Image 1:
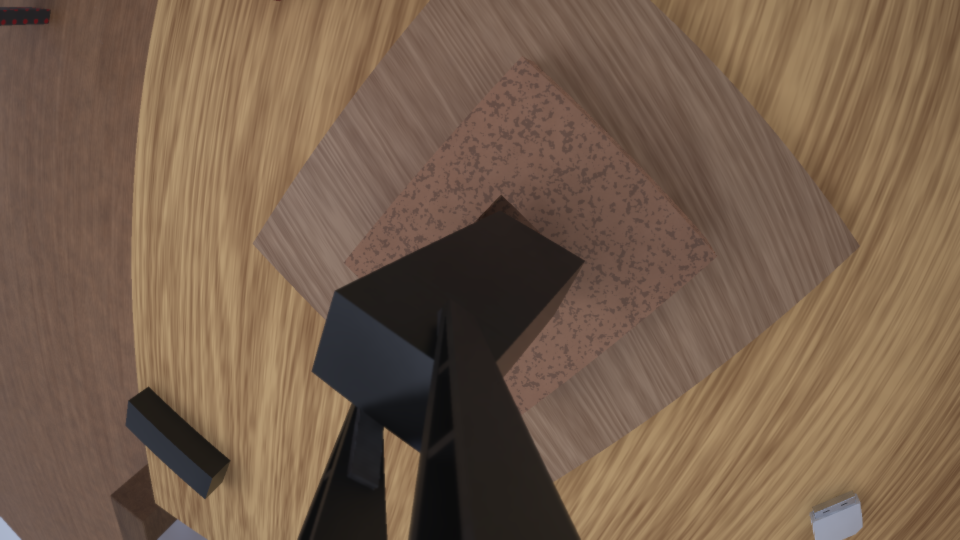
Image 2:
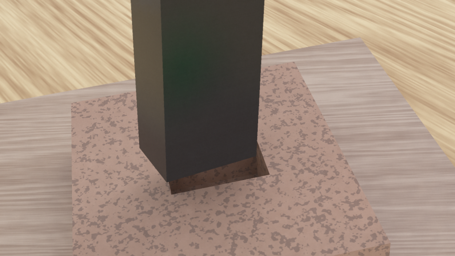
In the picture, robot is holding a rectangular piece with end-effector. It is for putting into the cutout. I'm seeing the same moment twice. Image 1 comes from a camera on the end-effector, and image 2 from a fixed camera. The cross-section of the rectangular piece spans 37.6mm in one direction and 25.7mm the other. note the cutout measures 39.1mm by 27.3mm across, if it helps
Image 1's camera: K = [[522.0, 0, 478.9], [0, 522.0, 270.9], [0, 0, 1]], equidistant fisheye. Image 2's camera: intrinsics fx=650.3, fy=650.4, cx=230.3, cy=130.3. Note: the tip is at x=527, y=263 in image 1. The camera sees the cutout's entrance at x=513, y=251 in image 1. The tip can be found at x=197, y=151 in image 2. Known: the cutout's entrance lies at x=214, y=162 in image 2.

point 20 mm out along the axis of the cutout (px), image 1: x=502, y=266
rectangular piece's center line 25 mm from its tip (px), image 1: x=503, y=282
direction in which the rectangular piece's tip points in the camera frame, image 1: [0.41, -0.28, 0.87]
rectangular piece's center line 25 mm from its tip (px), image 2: x=197, y=94
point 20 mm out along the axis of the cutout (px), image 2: x=209, y=123
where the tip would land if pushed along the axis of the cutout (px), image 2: x=200, y=172
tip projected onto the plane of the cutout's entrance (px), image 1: x=532, y=254

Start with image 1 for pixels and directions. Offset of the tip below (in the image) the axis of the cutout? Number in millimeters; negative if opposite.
+0.9

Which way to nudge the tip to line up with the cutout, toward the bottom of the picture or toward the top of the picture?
up

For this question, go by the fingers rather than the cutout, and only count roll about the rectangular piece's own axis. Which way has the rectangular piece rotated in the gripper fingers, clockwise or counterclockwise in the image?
Counterclockwise

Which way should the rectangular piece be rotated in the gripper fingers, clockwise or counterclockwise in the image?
Clockwise

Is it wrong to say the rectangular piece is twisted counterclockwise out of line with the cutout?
No

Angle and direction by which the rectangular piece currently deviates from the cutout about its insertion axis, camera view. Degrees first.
17.9° counterclockwise

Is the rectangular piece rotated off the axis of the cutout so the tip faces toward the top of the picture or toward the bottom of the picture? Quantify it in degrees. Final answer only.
1.0 degrees down

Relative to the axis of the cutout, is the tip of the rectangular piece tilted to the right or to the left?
right

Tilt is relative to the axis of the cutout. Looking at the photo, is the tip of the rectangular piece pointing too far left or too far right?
It's pointing too far right.

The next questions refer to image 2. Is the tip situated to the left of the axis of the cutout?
yes

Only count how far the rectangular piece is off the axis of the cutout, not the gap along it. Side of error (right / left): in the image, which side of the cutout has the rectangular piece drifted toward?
Left
